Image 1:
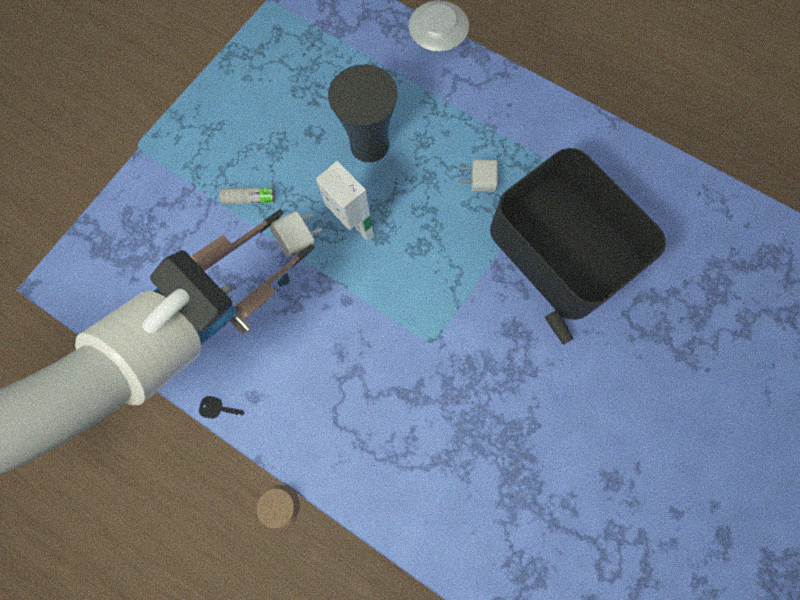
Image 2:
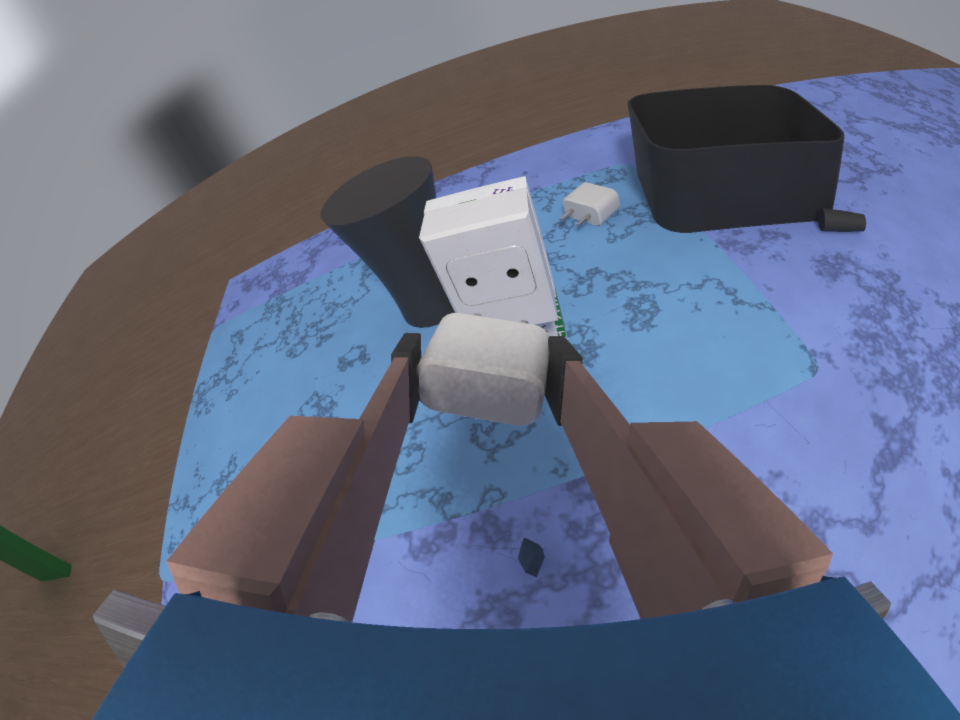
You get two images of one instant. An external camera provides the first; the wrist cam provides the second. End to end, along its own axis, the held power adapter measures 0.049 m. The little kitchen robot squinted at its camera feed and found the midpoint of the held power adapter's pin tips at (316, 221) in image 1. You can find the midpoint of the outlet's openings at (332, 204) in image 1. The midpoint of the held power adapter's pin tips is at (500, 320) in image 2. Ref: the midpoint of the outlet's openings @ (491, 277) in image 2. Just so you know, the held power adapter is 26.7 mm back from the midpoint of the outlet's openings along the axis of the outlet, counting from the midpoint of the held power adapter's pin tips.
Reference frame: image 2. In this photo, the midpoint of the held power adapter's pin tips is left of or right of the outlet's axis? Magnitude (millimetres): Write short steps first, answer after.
Leading end at (500, 320), outlet at (491, 277)
Gap along the axis ≈ 26.7 mm
Pushed straight in, it lands at (500, 277)
Its miss has a component of 8.6 px right
Scale that way ≈ 2.25 px/mm
Offset = 8.6 / 2.25 = 3.8 mm
Answer: 3.8 mm right
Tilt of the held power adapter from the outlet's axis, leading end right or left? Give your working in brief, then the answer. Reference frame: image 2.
Leading end at (500, 320)
30 mm back along its center line: (487, 361)
If it were straight, that would be at (500, 379)
The difference has a component of 12.9 px left
At about 2.82 px/mm, that's 12.9 / 2.82 = 4.6 mm
Its tail end leans asin(4.6 / 30) = 9° that way, so its leading end points right
Answer: Right
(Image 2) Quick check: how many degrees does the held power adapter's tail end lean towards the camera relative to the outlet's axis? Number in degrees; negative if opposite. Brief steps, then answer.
Leading end at (500, 320)
30 mm back along its center line: (487, 361)
If it were straight, that would be at (500, 379)
The difference has a component of 14.6 px towards the camera
At about 1.75 px/mm, that's 14.6 / 1.75 = 8.3 mm
Its tail end leans asin(8.3 / 30) = 16° that way, so its leading end points away from the camera
Answer: +16
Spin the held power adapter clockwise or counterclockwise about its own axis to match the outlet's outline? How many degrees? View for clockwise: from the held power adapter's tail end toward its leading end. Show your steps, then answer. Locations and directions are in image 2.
Across its leading end, its midline runs from (472, 316) to (529, 324)
Matched to the outlet, that would run from (473, 324) to (528, 316)
So it's rolled about 19° clockwise
Answer: 19 deg counterclockwise
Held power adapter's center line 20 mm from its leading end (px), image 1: (302, 229)
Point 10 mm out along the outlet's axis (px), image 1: (326, 209)
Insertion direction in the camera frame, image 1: [0.74, -0.65, 0.16]
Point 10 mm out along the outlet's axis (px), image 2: (491, 292)
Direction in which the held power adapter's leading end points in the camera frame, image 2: [0.19, -0.55, 0.81]
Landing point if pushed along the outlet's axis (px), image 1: (334, 207)
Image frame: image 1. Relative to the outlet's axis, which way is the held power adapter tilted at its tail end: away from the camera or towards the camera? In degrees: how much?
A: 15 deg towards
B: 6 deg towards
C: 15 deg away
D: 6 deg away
A
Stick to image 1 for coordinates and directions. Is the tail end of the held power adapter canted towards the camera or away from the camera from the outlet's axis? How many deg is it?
15 deg towards
